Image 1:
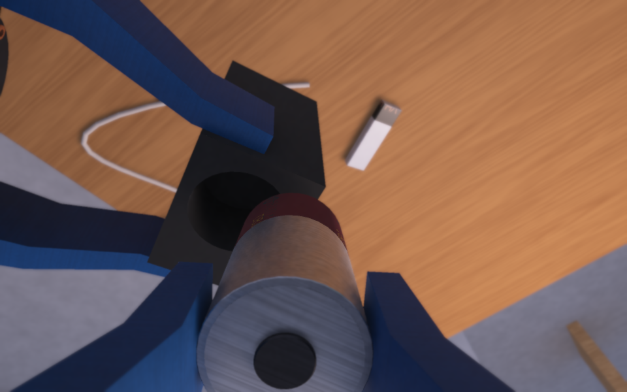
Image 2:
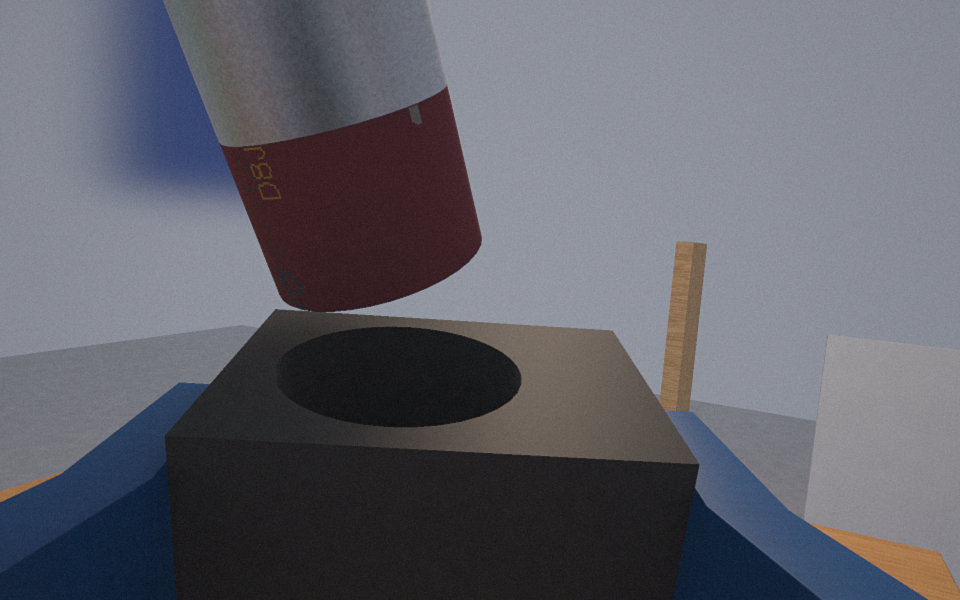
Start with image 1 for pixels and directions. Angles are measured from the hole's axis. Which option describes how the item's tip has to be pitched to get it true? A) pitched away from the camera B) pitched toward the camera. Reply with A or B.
B

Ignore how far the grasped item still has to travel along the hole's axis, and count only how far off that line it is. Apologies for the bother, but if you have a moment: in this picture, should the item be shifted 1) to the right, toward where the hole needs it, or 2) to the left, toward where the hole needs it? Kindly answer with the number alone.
2

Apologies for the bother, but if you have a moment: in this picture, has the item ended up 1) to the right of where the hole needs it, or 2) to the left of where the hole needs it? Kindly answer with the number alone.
1

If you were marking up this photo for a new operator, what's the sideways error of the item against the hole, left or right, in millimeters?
Right, 18.7 mm

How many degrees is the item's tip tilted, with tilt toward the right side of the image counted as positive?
2.9°

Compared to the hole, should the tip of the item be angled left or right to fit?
Left.

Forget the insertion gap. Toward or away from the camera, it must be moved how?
Toward the camera

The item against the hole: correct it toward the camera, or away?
toward the camera

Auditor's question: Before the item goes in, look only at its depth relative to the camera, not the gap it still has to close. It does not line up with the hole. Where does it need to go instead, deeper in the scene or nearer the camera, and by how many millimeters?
Nearer the camera, 1.2 mm
